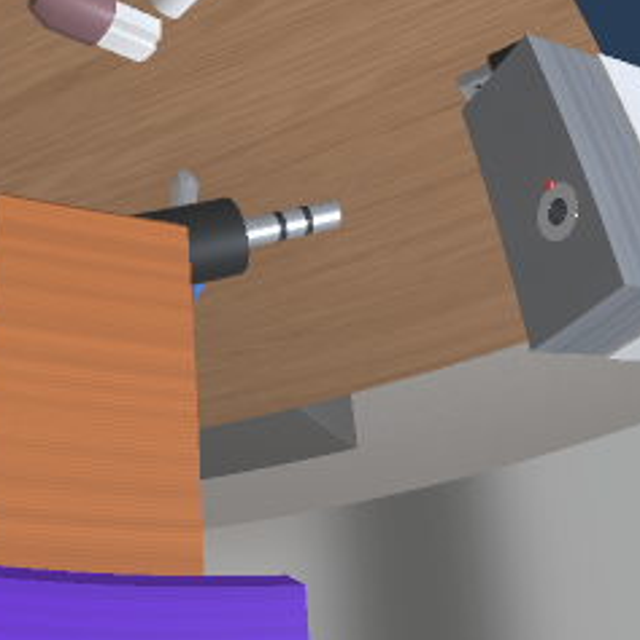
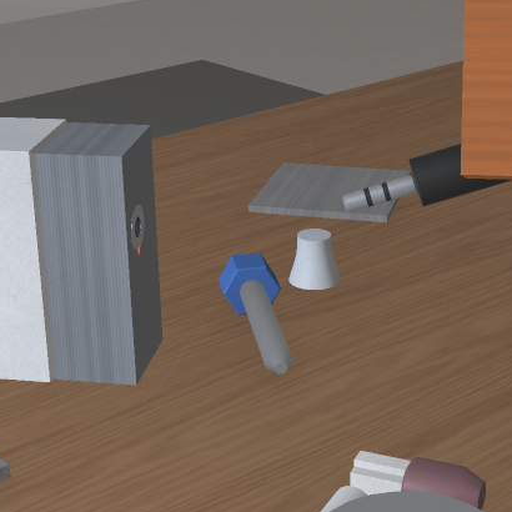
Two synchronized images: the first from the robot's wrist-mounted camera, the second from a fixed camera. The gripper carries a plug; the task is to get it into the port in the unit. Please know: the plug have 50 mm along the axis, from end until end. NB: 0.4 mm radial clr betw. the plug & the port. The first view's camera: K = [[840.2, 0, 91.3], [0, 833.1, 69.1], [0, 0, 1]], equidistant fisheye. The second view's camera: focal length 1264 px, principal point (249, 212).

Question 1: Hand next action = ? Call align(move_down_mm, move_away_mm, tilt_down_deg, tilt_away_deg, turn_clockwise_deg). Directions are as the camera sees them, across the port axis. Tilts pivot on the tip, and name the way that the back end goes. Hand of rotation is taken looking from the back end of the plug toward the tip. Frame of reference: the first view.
align(-5.3, 3.9, -20, 1, 0)
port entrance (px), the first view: (557, 211)
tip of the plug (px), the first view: (336, 213)
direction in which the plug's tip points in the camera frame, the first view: [0.96, -0.13, 0.23]
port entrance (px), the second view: (137, 227)
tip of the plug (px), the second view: (344, 204)
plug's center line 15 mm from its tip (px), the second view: (421, 181)
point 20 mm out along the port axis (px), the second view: (237, 232)
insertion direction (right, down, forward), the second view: [-0.98, -0.04, 0.19]
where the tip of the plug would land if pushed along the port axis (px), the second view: (136, 195)
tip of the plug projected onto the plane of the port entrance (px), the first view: (568, 249)
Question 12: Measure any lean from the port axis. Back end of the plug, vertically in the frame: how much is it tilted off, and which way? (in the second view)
19°, up
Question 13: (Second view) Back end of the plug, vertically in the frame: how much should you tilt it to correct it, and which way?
19°, down
